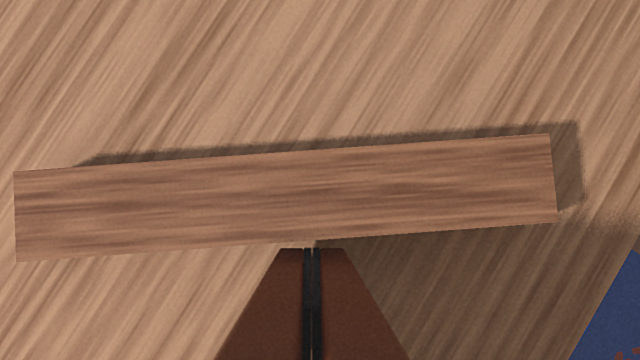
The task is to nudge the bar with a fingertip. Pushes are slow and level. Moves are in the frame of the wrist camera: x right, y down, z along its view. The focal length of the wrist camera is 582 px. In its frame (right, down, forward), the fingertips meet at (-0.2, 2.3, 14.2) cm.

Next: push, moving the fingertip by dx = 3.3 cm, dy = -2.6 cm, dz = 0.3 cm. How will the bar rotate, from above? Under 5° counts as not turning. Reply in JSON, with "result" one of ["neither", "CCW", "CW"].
{"result": "CCW"}

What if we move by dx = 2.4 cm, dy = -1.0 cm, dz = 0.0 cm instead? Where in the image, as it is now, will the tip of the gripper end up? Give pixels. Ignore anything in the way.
(411, 232)

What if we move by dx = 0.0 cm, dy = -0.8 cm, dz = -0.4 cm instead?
(311, 242)
